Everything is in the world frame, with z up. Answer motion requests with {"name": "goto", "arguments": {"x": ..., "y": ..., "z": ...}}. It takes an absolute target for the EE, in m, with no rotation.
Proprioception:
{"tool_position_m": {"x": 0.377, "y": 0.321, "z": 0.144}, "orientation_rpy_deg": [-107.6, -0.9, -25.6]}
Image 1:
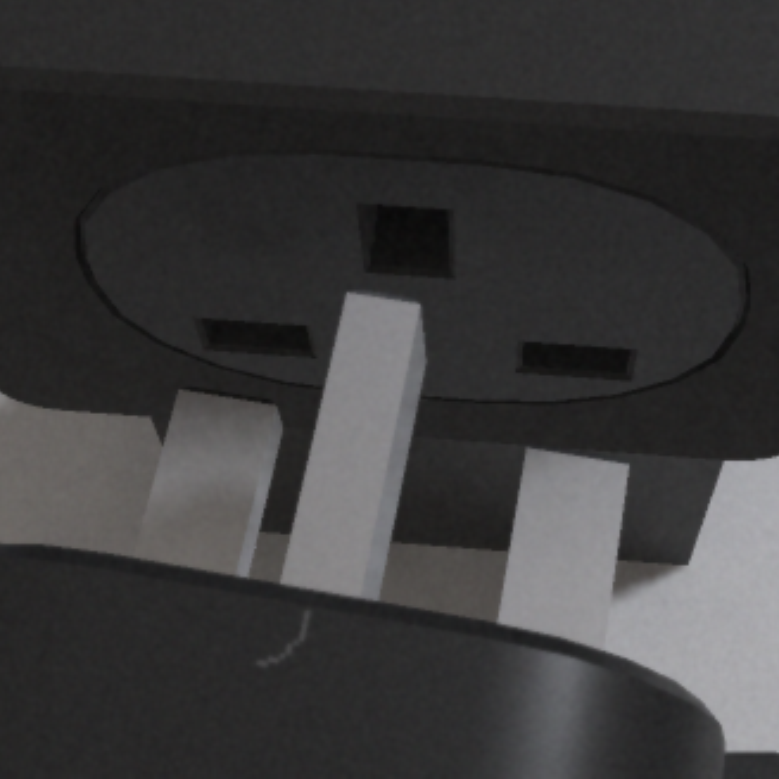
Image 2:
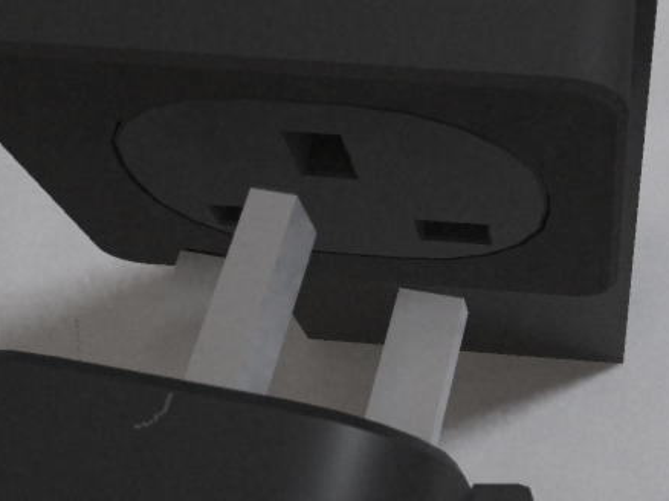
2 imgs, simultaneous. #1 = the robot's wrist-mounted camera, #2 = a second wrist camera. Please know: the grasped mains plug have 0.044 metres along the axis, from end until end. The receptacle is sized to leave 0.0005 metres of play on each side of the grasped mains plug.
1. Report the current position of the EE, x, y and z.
{"x": 0.377, "y": 0.321, "z": 0.144}
